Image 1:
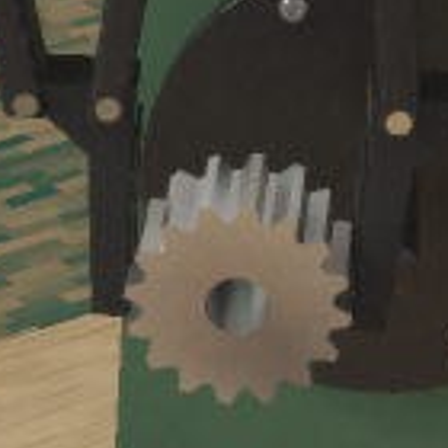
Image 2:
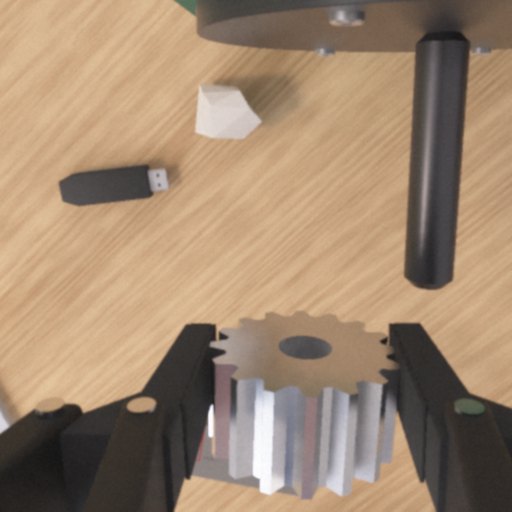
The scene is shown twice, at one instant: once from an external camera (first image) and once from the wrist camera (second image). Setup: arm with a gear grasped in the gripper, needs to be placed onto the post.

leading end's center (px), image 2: [305, 347]
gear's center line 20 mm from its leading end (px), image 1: [237, 301]
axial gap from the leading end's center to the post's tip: 11.8 mm
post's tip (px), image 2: [427, 285]
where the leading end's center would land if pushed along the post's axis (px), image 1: [248, 225]
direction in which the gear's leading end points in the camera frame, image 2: [0.03, -0.97, -0.24]
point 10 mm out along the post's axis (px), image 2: [425, 326]
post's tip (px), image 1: [390, 274]
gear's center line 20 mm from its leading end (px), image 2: [301, 427]
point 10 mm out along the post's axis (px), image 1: [390, 297]
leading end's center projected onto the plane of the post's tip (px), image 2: [305, 296]
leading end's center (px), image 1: [245, 252]

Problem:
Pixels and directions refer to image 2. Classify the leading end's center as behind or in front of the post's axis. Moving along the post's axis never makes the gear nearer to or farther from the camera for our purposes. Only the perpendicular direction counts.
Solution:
in front
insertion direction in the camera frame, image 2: [0.00, -0.97, -0.22]

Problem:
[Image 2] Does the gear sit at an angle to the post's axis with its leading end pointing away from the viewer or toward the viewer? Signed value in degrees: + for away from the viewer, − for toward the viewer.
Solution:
-1

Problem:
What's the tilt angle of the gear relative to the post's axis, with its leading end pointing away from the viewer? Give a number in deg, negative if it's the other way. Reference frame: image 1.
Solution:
-1

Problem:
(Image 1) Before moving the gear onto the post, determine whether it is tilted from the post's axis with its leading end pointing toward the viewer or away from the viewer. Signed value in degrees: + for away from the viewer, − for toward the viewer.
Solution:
-1

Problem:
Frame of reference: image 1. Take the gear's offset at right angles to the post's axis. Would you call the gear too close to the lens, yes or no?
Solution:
Yes

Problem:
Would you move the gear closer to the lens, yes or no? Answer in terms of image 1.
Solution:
No
